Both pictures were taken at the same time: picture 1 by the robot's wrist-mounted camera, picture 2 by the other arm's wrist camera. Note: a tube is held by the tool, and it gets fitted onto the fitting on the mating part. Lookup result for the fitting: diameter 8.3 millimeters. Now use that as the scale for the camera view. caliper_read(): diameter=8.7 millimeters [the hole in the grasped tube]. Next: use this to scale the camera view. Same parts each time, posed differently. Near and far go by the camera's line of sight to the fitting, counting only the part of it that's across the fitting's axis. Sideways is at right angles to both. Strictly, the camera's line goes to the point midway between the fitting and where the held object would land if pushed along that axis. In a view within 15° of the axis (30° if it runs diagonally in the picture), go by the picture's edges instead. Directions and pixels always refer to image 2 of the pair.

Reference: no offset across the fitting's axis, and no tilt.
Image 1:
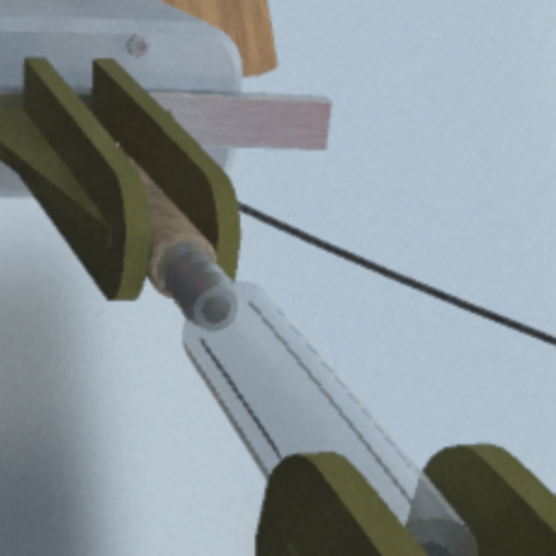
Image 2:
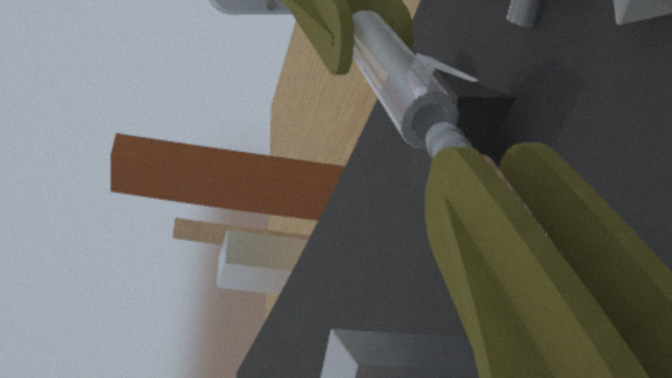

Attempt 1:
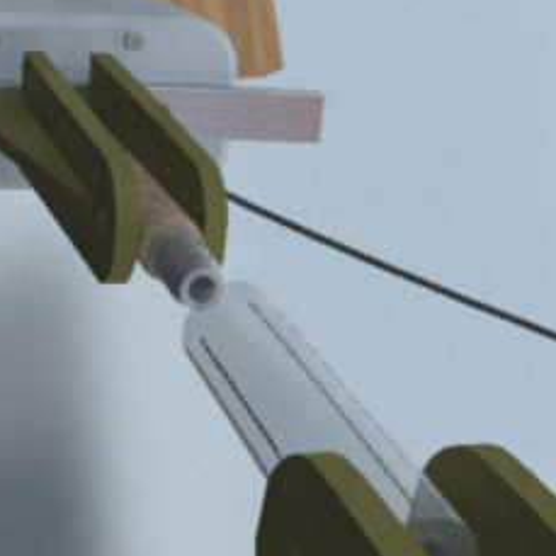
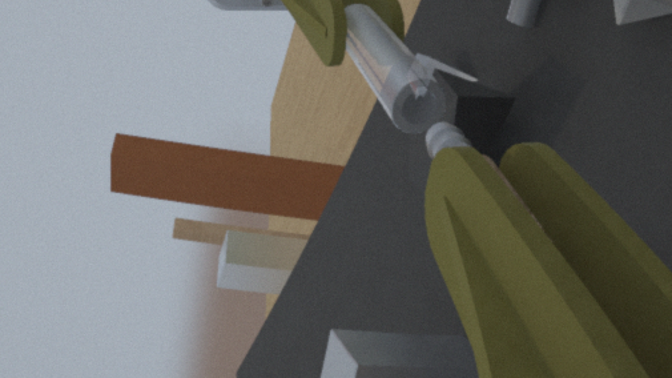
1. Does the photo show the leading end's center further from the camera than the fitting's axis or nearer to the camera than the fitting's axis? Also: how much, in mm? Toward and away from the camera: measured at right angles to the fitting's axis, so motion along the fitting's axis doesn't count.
0.1 mm further
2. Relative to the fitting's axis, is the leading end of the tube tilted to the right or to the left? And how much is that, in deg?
0°
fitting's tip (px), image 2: [440, 135]
